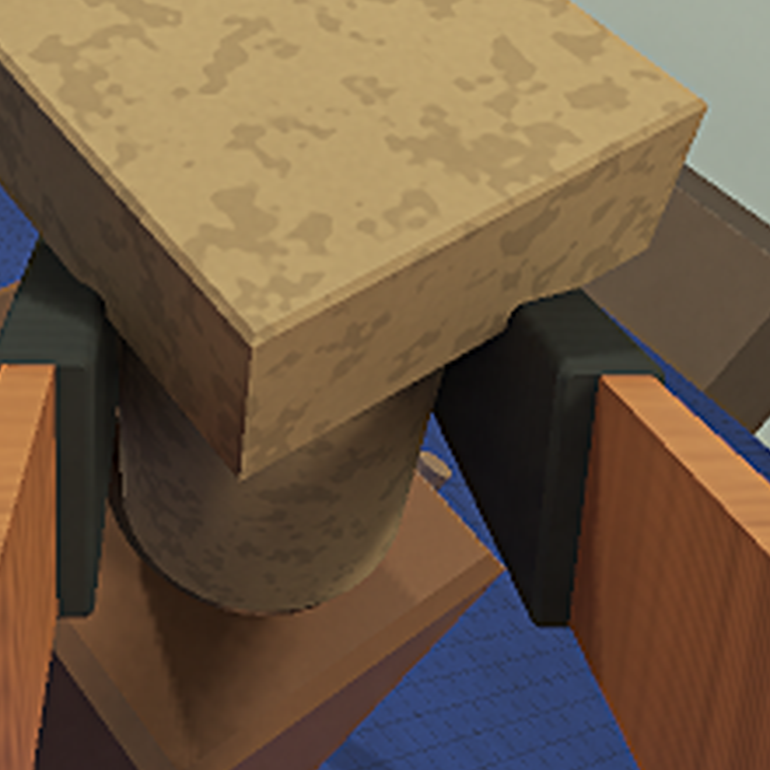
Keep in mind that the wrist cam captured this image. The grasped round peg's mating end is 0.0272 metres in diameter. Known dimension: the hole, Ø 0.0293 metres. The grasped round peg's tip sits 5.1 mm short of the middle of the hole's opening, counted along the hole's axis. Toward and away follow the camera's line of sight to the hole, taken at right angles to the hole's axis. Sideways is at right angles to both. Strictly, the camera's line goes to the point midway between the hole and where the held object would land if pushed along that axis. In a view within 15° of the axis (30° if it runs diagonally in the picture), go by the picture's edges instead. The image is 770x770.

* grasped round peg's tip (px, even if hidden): (261, 494)
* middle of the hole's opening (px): (242, 484)
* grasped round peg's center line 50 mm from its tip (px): (306, 113)
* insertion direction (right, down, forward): [-0.24, 0.61, 0.76]
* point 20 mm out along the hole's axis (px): (306, 371)
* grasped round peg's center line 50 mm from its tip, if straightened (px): (477, 129)
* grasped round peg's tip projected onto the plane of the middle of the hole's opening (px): (245, 520)

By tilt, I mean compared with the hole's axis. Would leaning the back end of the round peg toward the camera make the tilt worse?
Yes

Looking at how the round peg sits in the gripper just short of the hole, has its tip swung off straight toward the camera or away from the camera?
Its tip has swung 7° away from the camera.

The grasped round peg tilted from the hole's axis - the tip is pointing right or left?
right

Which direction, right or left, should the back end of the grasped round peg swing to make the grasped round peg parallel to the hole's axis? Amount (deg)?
right, 12°

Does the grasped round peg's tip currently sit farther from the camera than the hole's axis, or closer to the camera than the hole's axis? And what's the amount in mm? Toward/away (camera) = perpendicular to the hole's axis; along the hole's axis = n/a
closer, 3.6 mm
